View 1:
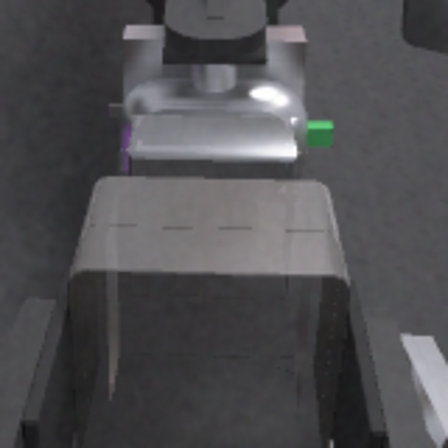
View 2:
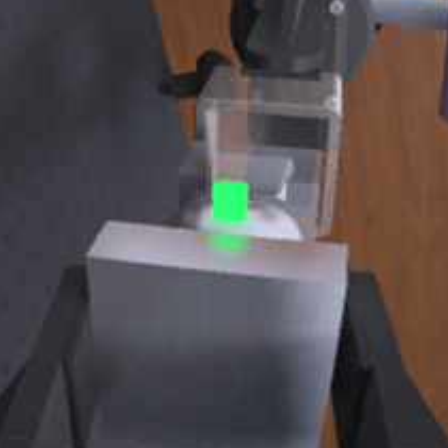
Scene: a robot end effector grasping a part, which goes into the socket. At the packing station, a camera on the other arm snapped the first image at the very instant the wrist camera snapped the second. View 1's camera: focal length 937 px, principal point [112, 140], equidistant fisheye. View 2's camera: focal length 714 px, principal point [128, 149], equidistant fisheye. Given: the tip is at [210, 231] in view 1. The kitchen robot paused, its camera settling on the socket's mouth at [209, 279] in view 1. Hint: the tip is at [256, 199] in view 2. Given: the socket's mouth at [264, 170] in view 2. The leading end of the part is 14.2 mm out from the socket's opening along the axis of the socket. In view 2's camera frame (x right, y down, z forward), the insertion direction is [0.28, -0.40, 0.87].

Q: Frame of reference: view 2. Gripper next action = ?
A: It's lined up and straight, so push it straight in.
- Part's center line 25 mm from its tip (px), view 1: [212, 163]
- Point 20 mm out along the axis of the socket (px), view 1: [211, 213]
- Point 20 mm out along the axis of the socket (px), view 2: [253, 213]
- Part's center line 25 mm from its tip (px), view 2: [239, 265]
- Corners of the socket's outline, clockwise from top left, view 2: [207, 111], [326, 120], [317, 226], [206, 215]
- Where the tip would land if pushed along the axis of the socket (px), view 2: [263, 170]
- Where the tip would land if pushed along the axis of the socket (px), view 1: [209, 279]
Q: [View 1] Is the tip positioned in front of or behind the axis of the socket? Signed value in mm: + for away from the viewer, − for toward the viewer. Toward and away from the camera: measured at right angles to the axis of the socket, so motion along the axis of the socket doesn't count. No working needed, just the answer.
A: 0
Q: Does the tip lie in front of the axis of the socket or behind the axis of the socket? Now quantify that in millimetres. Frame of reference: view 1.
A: 0 mm
